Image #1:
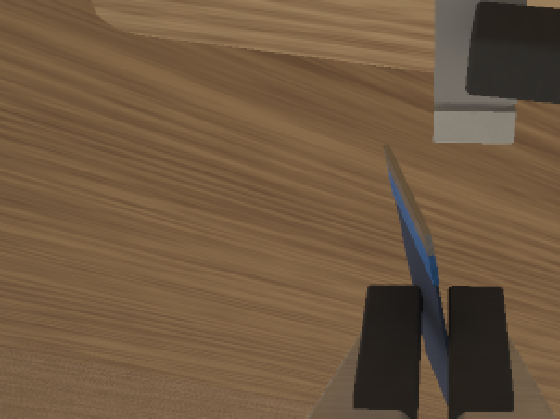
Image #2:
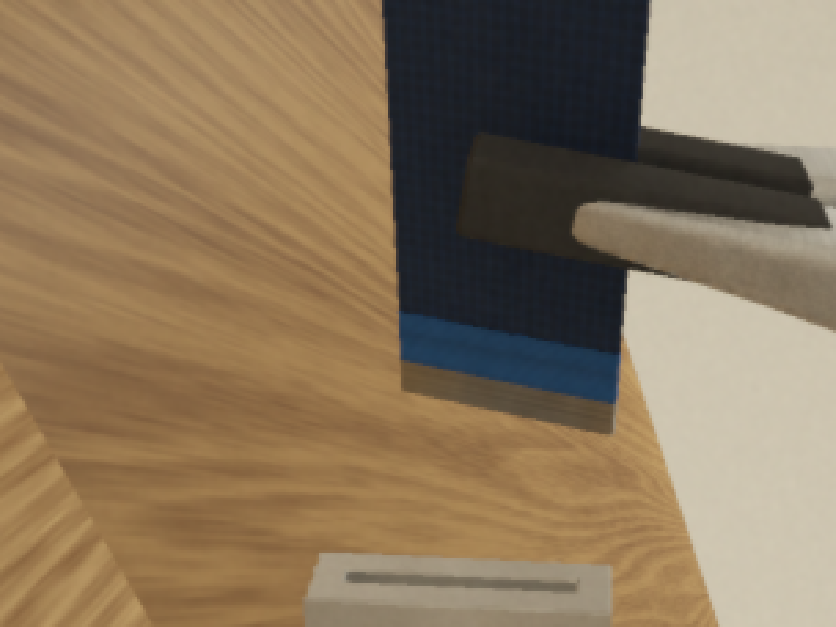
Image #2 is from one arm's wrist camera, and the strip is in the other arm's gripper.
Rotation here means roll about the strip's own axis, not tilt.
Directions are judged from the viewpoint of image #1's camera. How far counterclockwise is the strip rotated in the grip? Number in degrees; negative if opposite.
17

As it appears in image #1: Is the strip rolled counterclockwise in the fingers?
Yes
